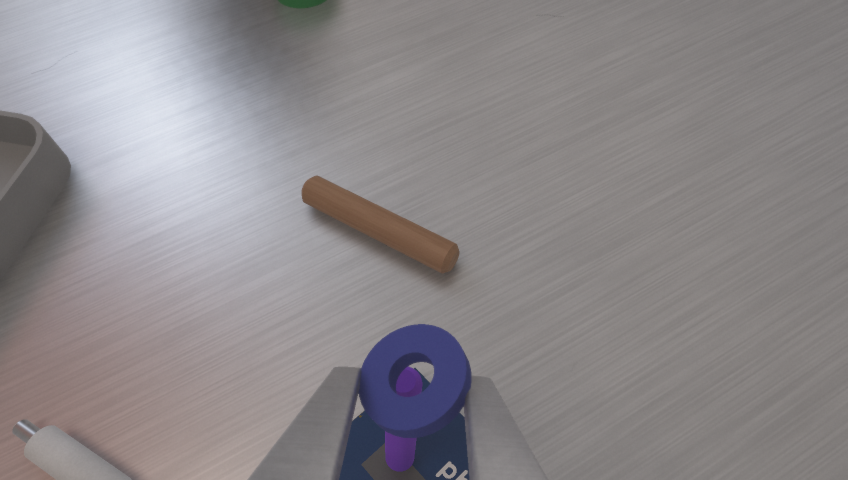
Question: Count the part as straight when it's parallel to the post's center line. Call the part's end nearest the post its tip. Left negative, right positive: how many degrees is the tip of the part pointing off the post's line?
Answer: 21°
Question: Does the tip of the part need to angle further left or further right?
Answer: Further left
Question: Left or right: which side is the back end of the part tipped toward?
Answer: Left
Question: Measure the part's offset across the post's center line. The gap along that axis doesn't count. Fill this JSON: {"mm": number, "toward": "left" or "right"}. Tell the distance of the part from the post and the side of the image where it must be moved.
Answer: {"mm": 3.2, "toward": "left"}
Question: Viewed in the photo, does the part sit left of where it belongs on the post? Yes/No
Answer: No
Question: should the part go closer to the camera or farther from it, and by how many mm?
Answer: farther from the camera, 6.1 mm
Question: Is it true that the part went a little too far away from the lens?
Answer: No
